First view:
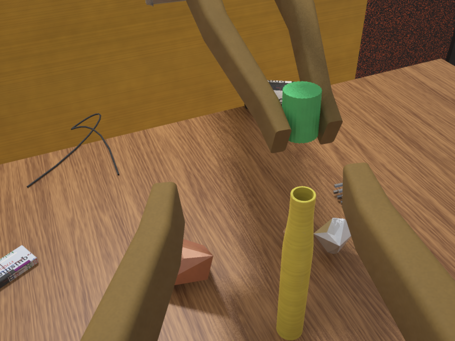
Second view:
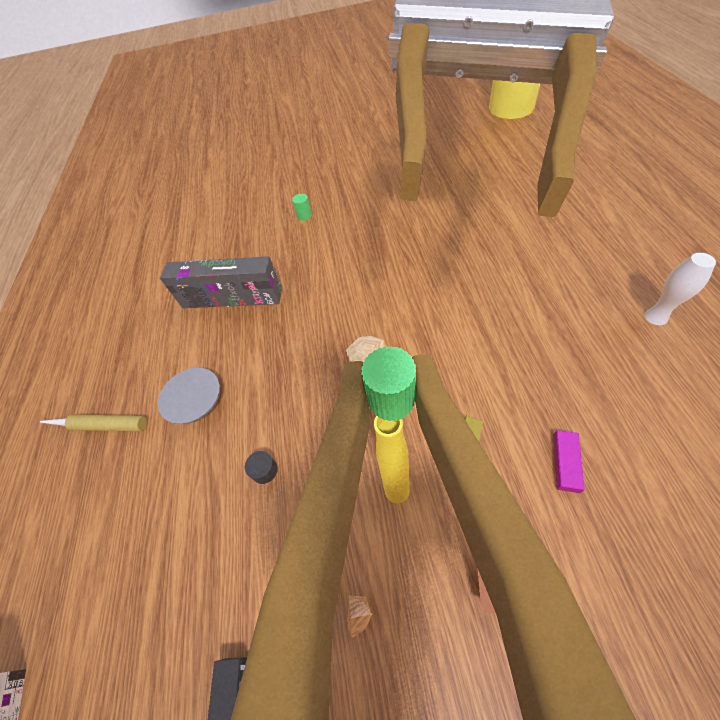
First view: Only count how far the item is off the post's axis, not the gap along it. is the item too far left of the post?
yes

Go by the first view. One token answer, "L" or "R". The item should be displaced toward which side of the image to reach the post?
R

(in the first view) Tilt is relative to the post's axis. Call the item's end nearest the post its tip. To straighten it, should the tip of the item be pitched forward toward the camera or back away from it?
The tip should be pitched back away from the camera.

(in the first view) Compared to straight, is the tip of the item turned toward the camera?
Yes

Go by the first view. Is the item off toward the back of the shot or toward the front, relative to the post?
Toward the back

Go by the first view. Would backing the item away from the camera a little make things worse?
Yes
